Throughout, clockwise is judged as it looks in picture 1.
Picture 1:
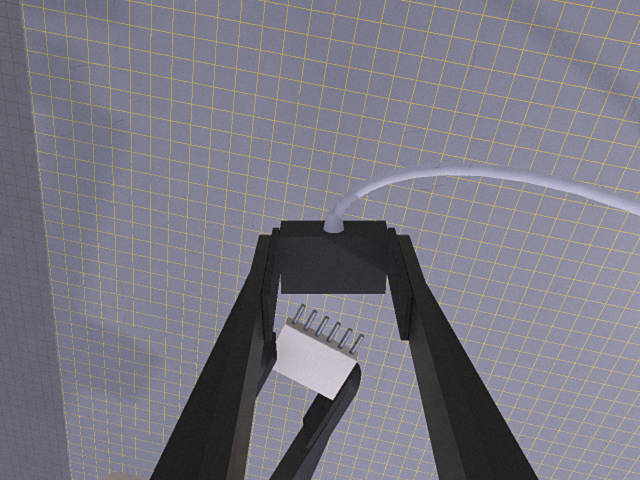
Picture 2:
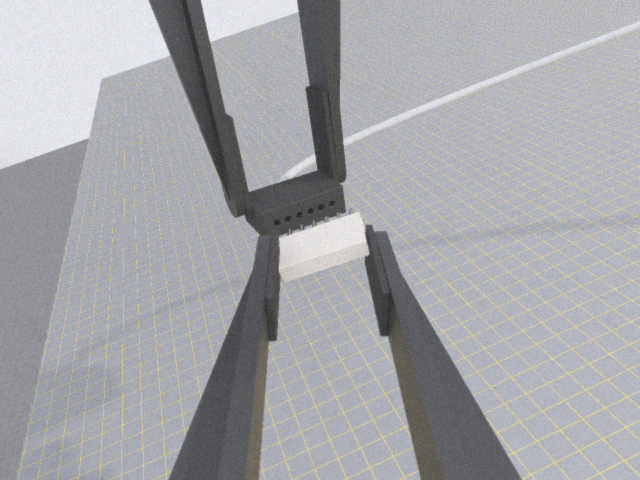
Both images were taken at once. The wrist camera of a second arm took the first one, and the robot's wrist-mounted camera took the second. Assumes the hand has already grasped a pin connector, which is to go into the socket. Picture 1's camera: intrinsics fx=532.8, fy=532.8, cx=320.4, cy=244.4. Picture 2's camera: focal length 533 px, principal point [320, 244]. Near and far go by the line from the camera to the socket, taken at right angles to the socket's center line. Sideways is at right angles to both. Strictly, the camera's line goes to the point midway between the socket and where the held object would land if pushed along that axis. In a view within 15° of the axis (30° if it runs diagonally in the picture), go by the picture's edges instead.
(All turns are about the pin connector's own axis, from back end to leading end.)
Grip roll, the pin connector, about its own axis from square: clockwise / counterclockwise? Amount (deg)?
Clockwise, 18 degrees
